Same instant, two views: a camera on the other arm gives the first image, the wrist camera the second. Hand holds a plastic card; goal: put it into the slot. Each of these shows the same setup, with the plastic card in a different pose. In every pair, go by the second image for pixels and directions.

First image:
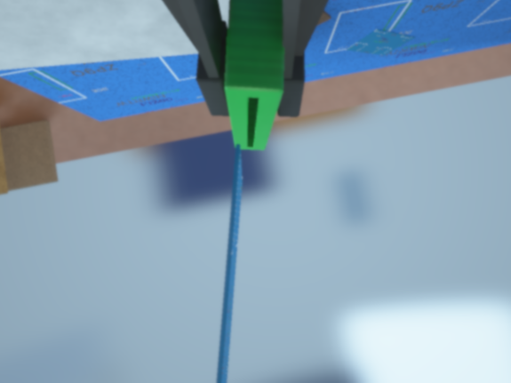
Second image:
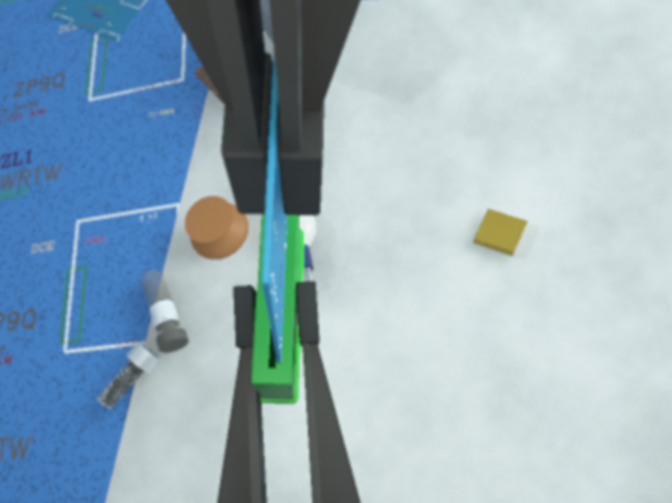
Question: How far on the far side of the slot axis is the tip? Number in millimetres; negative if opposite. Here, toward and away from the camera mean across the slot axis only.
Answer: -1.8
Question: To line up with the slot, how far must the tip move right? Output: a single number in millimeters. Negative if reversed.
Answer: -2.6
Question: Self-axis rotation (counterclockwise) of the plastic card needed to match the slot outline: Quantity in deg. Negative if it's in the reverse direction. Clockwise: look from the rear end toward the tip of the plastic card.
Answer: 0.0
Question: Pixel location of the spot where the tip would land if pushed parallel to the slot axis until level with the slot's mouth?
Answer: [285, 283]

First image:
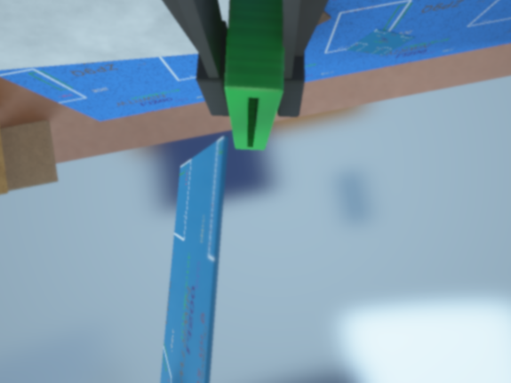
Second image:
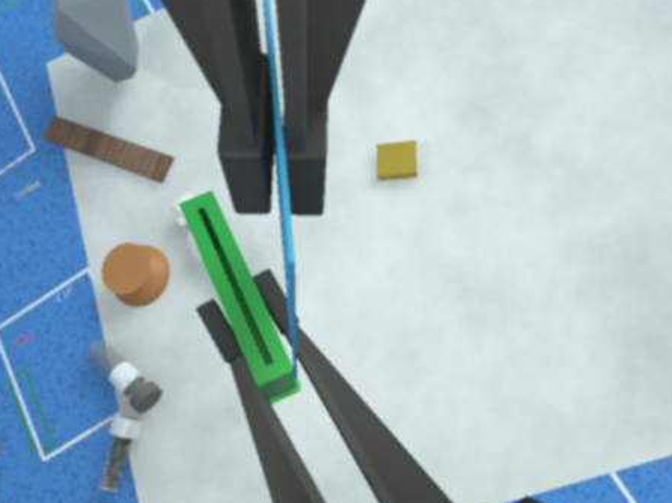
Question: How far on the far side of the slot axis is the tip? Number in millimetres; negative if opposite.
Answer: -8.8
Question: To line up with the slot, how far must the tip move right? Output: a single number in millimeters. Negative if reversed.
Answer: -14.9
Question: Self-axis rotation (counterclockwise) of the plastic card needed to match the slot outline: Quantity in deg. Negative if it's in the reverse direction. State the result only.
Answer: +19.1
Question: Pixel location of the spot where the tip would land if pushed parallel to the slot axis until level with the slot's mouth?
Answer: [288, 295]
